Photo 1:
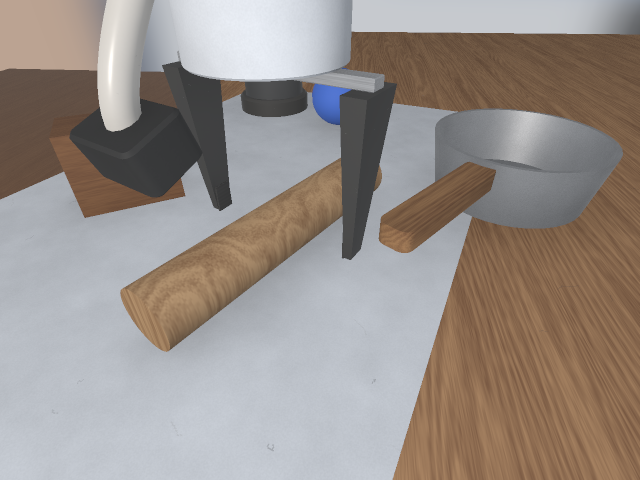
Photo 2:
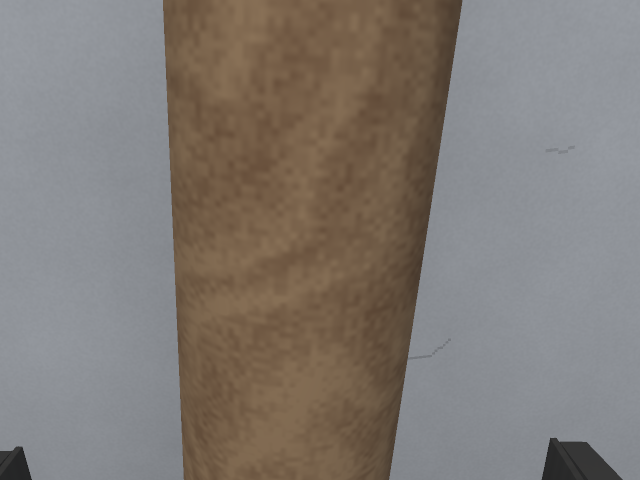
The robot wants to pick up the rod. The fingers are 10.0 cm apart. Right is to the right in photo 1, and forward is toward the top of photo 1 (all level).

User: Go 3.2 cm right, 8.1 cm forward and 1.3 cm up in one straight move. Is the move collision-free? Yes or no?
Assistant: Yes
